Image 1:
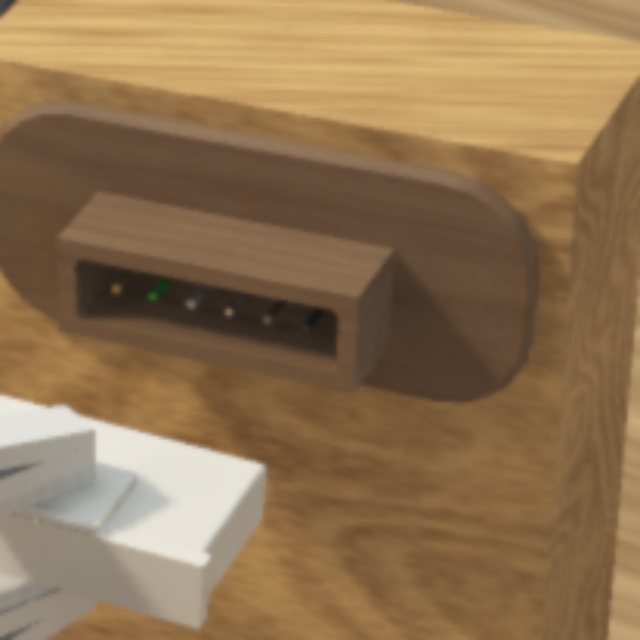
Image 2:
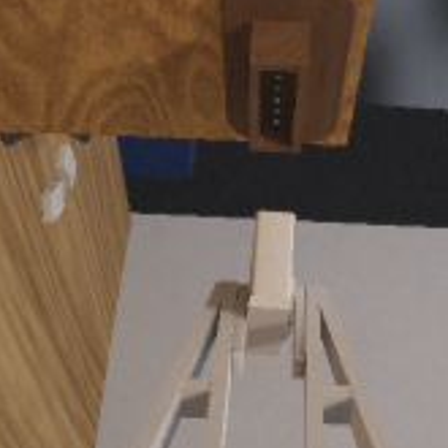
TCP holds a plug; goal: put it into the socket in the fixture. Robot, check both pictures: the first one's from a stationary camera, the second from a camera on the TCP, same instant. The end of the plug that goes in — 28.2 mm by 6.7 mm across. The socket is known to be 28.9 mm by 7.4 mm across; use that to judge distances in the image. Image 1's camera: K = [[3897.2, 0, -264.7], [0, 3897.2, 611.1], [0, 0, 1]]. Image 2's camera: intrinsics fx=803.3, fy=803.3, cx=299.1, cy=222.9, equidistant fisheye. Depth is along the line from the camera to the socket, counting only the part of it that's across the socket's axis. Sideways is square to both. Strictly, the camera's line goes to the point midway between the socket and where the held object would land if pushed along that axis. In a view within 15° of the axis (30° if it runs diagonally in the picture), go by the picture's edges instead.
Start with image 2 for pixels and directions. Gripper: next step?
Roll the plug 3 degrees anticlockwise, as seen from its back end. Shift the plug 3.5 mm toward the viewer. Then push it straight in.
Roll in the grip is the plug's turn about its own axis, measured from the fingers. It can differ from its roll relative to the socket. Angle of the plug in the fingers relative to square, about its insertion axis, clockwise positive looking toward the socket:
+3°
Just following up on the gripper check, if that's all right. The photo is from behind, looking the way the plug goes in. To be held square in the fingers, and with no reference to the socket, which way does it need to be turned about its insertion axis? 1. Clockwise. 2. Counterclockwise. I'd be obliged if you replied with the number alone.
2
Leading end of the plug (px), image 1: (129, 456)
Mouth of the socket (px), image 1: (204, 315)
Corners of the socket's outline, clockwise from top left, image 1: (74, 257), (338, 310), (336, 373), (75, 319)
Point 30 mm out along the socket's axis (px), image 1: (88, 460)
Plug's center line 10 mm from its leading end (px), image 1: (89, 509)
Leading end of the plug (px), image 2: (270, 242)
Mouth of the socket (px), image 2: (276, 111)
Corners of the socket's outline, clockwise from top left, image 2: (259, 69), (298, 71), (292, 148), (258, 146)
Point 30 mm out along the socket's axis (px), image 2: (270, 245)
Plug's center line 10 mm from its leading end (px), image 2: (267, 290)
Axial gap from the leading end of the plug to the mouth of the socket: 27.9 mm
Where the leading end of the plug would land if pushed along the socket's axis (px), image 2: (276, 121)
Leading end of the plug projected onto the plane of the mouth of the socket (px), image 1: (235, 321)
